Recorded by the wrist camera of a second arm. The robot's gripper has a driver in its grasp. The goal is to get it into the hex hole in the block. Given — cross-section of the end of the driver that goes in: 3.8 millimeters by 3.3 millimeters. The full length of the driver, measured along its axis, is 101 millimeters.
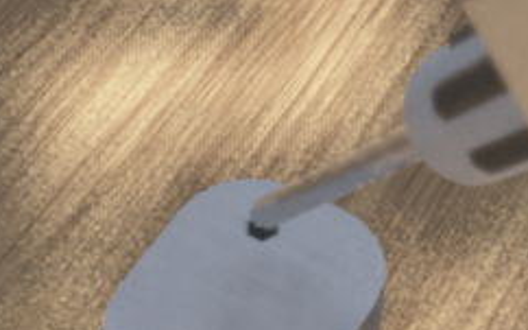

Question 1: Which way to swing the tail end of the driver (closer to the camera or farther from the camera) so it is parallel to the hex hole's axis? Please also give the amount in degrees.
Farther, 29°

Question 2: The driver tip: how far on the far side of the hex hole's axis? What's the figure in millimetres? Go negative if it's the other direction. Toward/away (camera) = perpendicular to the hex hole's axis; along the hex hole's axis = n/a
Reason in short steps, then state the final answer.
Tip at [263, 214], hex hole at [262, 226]
Gap along the axis ≈ 7.0 mm
Pushed straight in, it lands at [263, 249]
Its miss has a component of 22.9 px closer to the camera
Scale that way ≈ 6.38 px/mm
Offset = 22.9 / 6.38 = 3.6 mm
=> -3.6

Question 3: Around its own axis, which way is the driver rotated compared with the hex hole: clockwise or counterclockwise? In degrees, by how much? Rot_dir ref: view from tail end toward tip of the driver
Clockwise, 23°

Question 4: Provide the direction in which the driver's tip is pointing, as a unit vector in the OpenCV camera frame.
[-0.35, 0.23, 0.91]

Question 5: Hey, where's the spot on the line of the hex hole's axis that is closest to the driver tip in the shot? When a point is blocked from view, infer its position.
[261, 191]

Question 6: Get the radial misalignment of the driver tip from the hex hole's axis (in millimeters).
3.6 mm
